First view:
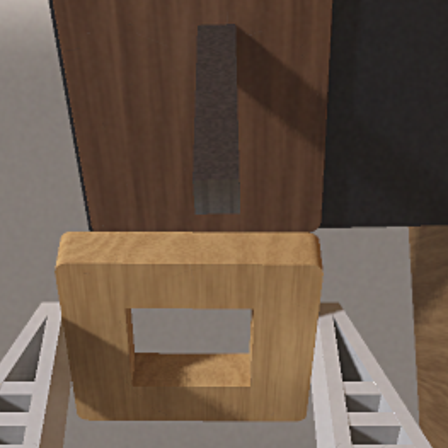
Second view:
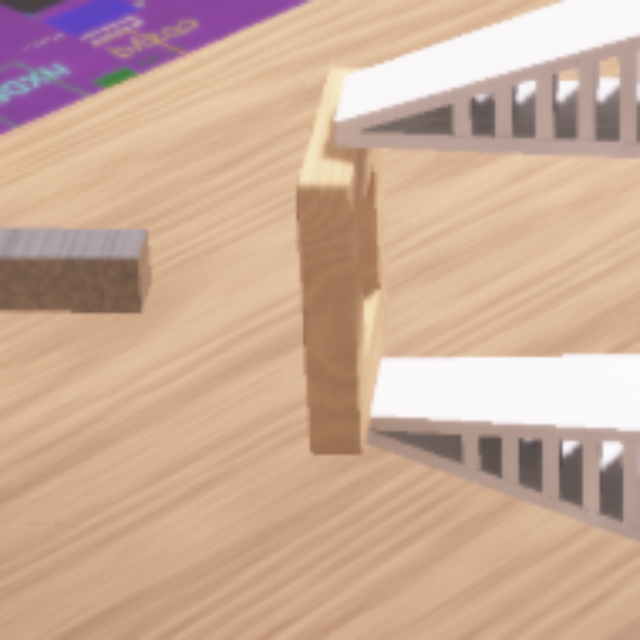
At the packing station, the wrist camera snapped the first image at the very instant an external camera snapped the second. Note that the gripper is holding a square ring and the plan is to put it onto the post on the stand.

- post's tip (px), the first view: [216, 197]
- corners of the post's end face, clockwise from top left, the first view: [192, 180], [239, 179], [240, 213], [195, 214]
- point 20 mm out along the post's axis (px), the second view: [295, 271]
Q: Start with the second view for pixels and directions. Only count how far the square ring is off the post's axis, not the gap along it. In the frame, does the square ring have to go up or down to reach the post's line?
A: It has to go down in the frame.
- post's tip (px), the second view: [144, 270]
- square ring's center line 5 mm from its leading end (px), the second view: [357, 256]
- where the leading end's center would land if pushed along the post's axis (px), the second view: [138, 255]
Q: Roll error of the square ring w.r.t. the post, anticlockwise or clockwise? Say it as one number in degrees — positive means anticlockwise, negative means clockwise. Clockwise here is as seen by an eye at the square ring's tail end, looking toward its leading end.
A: -2
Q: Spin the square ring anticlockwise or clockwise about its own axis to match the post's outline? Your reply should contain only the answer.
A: anticlockwise
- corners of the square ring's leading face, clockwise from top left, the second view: [328, 65], [341, 318], [309, 459], [295, 186]
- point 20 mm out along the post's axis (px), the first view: [216, 282]
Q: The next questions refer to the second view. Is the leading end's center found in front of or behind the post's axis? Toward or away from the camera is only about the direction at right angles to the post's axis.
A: in front
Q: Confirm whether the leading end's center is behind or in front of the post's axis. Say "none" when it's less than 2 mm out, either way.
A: in front
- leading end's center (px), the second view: [319, 256]
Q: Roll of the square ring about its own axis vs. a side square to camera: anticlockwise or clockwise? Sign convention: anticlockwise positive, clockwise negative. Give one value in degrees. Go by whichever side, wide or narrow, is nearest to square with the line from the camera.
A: +27
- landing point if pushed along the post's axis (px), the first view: [194, 211]
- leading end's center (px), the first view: [191, 315]
